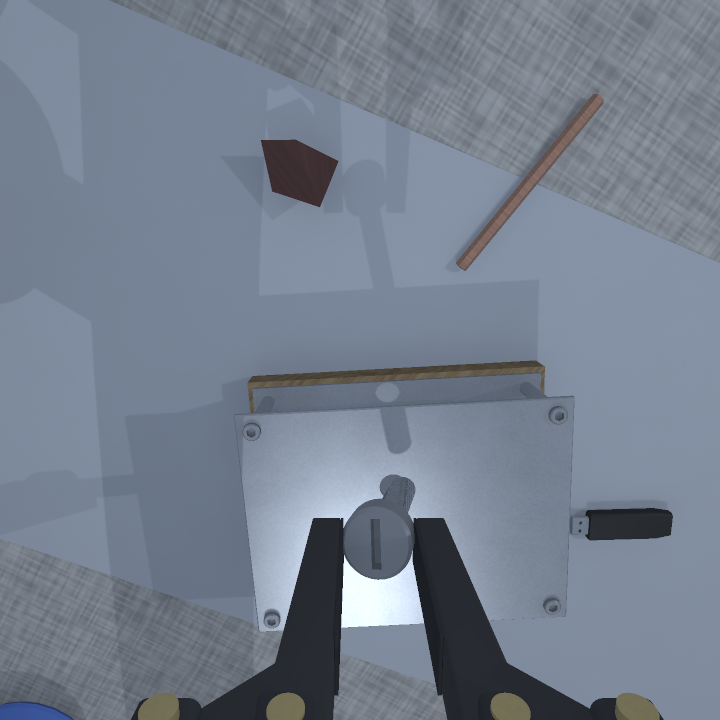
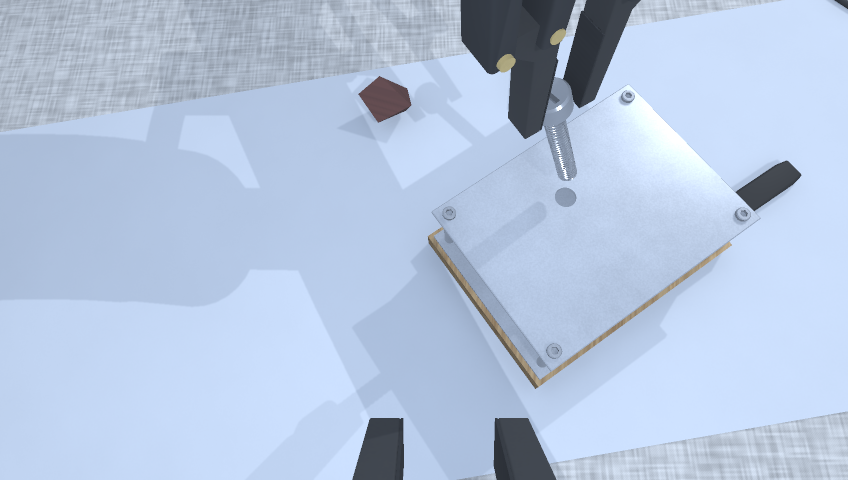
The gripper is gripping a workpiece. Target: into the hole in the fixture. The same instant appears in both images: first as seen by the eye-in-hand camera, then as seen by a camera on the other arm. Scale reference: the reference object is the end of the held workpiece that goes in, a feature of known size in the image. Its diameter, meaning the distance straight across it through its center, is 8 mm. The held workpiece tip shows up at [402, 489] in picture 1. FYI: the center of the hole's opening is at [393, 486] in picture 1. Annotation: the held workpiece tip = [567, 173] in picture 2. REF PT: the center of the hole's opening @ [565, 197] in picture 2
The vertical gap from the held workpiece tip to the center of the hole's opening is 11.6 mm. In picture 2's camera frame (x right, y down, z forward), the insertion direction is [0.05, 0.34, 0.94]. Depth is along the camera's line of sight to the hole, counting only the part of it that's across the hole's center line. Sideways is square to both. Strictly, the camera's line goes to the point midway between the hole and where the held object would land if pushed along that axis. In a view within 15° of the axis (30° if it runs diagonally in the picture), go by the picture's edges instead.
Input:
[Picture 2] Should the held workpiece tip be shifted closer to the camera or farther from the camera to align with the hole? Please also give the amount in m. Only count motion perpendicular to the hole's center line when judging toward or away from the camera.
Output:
0.005 m closer
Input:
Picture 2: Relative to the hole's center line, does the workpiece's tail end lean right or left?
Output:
left
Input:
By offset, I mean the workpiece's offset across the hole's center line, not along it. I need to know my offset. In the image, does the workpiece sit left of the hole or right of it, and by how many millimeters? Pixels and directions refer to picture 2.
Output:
Left of it, 3 mm
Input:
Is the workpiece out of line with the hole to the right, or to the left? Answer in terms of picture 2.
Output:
left
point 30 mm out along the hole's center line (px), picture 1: [401, 538]
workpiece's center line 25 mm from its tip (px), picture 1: [392, 510]
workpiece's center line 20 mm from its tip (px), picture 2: [560, 146]
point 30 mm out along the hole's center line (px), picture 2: [580, 164]
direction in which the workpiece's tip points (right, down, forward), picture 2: [0.34, 0.42, 0.84]
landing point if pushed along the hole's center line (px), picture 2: [562, 185]
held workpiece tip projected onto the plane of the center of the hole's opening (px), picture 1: [399, 472]
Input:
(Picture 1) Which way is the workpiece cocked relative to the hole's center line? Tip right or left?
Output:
right
